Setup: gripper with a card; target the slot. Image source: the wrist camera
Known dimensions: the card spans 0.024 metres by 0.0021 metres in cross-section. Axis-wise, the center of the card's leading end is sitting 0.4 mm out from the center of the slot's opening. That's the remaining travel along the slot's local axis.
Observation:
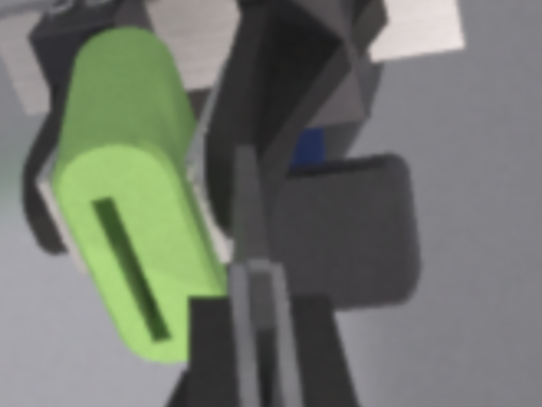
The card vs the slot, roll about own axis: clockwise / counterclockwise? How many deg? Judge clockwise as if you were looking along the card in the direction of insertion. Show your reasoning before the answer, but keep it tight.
Across its leading end, its midline runs from (233, 226) to (250, 226)
Matched to the slot, that would run from (233, 228) to (249, 224)
So it's rolled about 17° clockwise
Answer: clockwise, 17°
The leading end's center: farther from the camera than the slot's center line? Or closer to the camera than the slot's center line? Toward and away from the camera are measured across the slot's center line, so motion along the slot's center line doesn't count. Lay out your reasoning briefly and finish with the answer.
Leading end at (241, 226), slot at (133, 274)
Gap along the axis ≈ 0.4 mm
Pushed straight in, it lands at (241, 225)
Its miss has a component of 46.5 px closer to the camera
Scale that way ≈ 6.25 px/mm
Offset = 46.5 / 6.25 = 7.4 mm
Answer: closer
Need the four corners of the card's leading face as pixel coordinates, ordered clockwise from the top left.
(236, 144), (253, 144), (246, 299), (230, 300)
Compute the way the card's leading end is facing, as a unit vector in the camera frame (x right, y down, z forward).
[-0.02, -0.49, 0.87]
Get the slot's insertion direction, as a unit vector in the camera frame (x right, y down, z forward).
[-0.03, -0.48, 0.88]
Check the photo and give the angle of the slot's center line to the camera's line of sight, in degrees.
39°
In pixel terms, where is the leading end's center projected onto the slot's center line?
(133, 276)
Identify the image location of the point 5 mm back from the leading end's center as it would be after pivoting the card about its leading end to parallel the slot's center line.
(244, 250)
